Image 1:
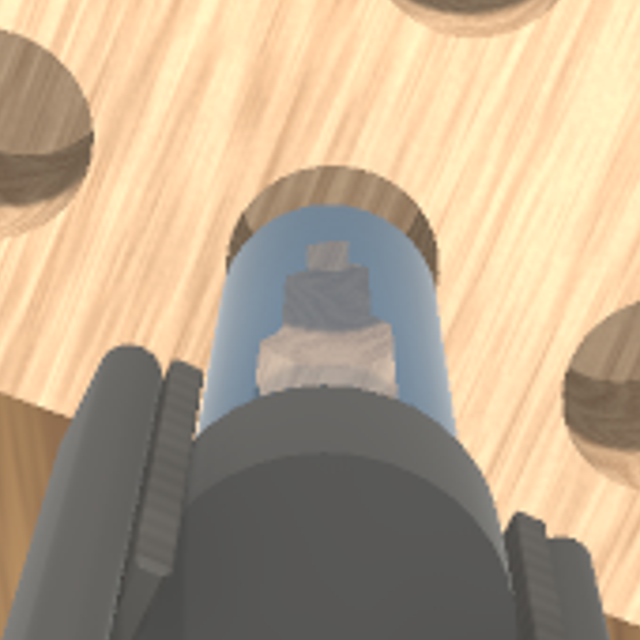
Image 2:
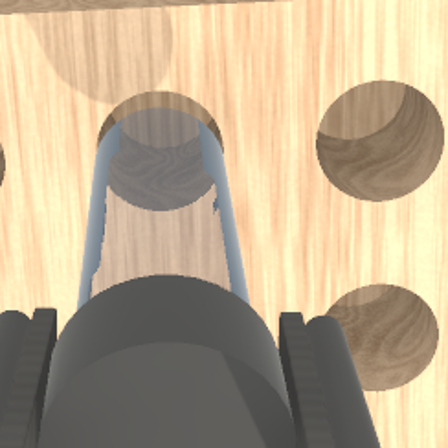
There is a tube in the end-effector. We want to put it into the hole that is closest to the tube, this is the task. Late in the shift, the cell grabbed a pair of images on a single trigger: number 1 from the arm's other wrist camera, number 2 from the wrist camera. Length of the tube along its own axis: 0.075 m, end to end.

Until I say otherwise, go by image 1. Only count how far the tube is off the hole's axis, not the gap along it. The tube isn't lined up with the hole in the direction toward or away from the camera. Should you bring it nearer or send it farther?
Nearer
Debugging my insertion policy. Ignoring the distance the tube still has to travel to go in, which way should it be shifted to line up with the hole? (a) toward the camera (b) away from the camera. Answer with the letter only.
a
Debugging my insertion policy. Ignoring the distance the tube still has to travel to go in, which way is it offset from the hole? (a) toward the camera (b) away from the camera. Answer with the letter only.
b
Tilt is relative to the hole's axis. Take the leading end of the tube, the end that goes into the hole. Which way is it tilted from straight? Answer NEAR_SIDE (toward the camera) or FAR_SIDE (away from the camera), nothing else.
FAR_SIDE
